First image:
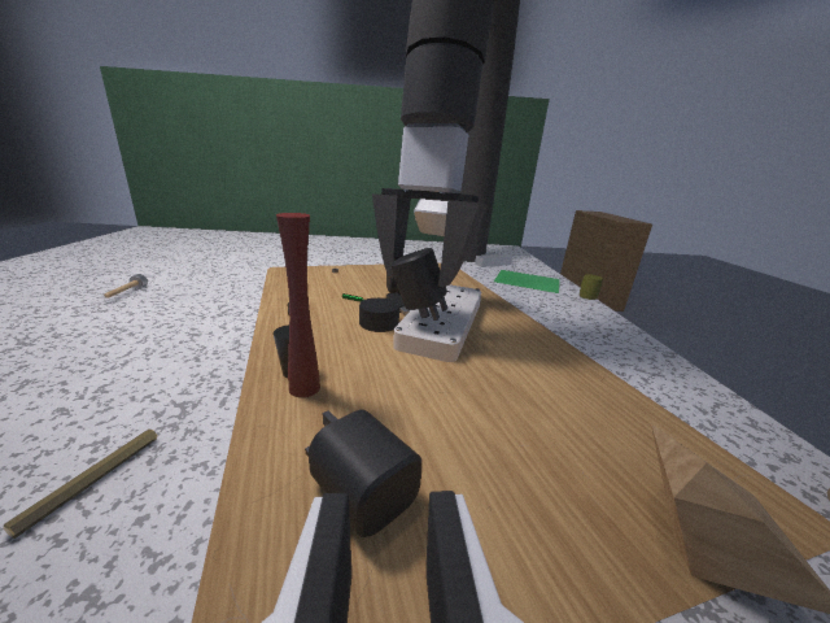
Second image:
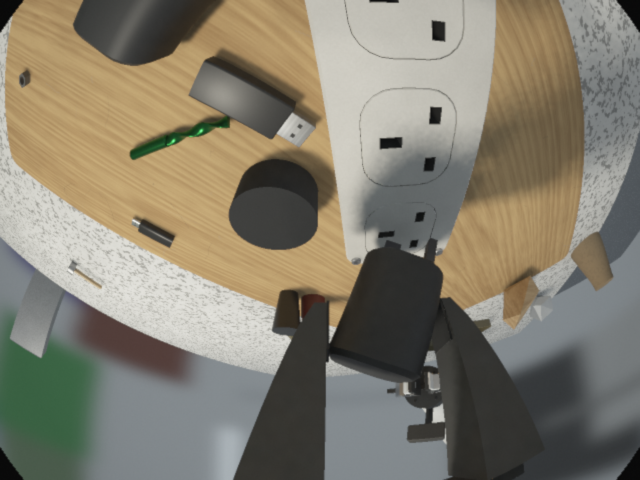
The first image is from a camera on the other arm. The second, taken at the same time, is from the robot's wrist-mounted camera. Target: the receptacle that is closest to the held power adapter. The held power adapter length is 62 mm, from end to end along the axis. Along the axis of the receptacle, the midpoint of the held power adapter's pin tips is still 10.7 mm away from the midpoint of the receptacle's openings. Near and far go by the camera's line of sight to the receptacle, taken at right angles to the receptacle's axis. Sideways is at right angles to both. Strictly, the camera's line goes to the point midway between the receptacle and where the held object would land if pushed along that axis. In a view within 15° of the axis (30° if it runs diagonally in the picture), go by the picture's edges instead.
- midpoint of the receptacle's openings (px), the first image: (430, 326)
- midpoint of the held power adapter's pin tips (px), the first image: (432, 316)
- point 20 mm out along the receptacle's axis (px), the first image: (431, 307)
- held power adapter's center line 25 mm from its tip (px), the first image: (424, 292)
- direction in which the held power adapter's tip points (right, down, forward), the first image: [0.34, 0.90, 0.26]
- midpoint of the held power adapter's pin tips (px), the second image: (407, 248)
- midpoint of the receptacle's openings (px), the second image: (400, 233)
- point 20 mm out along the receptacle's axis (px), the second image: (408, 264)
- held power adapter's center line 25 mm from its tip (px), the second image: (395, 291)
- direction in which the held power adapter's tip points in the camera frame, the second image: [0.40, -0.76, 0.51]
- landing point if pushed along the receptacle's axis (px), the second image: (402, 232)
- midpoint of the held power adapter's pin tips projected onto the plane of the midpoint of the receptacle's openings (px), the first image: (431, 326)
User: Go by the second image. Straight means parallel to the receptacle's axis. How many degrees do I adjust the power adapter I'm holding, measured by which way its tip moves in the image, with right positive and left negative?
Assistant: -24°
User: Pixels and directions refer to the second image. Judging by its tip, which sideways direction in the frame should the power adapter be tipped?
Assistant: Left
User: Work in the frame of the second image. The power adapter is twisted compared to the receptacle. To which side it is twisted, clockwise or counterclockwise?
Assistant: Clockwise
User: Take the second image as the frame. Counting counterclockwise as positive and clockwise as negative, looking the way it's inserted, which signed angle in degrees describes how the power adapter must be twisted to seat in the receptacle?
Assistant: 8°
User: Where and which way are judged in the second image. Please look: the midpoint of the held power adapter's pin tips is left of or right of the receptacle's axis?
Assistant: right
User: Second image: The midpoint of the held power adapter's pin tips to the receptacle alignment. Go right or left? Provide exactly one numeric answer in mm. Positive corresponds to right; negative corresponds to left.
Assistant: -1.5
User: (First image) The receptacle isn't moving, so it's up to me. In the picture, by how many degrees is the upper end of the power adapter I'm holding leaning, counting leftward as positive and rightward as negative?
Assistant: 24°
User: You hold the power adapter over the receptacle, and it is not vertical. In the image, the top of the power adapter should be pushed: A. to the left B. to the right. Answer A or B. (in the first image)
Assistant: B
